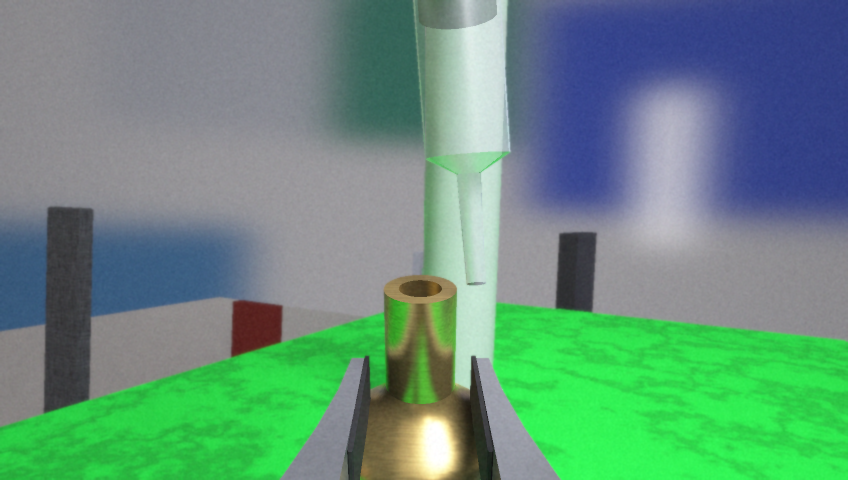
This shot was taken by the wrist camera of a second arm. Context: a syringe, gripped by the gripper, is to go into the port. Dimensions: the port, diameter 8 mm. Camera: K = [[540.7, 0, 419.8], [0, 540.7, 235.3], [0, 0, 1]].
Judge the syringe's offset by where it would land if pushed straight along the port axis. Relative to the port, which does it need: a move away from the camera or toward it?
away
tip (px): [476, 283]
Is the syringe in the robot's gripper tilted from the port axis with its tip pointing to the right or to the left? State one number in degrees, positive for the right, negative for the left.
+5
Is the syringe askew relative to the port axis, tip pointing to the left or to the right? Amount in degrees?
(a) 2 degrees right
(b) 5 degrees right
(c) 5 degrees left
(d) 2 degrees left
b
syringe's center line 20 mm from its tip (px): [468, 167]
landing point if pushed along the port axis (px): [475, 299]
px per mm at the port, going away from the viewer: 2.1
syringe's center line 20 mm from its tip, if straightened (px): [480, 169]
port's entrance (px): [420, 288]
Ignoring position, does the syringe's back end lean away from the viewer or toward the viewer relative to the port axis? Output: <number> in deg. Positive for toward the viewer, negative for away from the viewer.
-12
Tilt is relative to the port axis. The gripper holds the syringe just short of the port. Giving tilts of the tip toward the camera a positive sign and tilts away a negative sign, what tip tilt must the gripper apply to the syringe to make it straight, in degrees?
-12°
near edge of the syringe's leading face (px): [476, 285]
